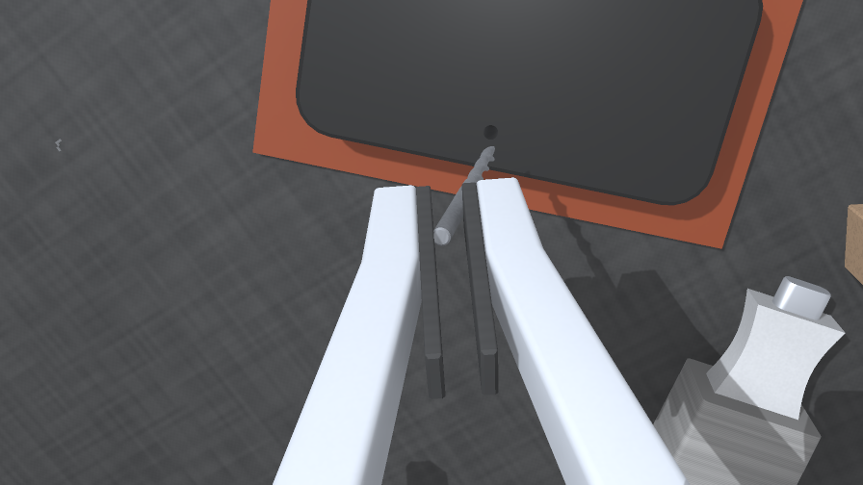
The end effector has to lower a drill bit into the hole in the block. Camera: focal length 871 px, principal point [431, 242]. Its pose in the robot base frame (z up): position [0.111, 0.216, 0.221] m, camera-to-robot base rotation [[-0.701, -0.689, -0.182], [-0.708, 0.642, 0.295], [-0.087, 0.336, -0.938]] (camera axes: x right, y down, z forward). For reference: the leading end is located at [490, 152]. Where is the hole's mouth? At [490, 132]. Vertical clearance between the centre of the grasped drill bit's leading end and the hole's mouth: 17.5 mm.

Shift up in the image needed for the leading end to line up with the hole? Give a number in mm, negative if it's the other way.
0
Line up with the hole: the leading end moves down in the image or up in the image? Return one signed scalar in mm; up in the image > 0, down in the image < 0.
0
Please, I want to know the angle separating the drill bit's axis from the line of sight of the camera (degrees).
16°
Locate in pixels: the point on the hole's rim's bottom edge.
[490, 139]
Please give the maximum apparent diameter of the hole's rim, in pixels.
15 px
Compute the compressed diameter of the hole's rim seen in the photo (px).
14 px
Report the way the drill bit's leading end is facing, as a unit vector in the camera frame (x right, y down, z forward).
[0.21, -0.34, 0.92]
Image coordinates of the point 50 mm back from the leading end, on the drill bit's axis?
[446, 227]
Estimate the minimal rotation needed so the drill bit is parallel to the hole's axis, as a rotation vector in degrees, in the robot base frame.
[5, -4, 0]
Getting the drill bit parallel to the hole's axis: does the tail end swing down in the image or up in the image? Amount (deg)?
up, 1°
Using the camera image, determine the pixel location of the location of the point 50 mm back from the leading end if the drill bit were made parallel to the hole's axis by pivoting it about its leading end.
[483, 225]
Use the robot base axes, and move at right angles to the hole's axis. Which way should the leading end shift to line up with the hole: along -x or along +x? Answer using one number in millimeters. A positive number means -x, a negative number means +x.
-1
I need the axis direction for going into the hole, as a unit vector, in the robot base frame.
[0.00, 0.00, -1.00]
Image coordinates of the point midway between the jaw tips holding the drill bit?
[447, 205]
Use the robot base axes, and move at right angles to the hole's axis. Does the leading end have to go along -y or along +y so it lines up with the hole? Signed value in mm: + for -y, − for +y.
0
